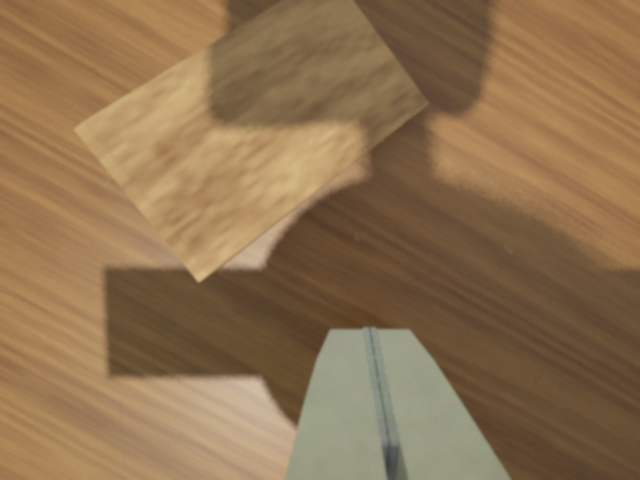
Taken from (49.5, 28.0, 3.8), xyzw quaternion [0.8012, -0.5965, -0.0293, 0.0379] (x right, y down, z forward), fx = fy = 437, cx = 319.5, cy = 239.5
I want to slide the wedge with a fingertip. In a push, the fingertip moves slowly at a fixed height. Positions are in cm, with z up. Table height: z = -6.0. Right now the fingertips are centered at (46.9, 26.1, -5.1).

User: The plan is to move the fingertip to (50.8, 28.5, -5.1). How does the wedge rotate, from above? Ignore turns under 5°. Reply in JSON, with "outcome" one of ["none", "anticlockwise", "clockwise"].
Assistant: {"outcome": "anticlockwise"}
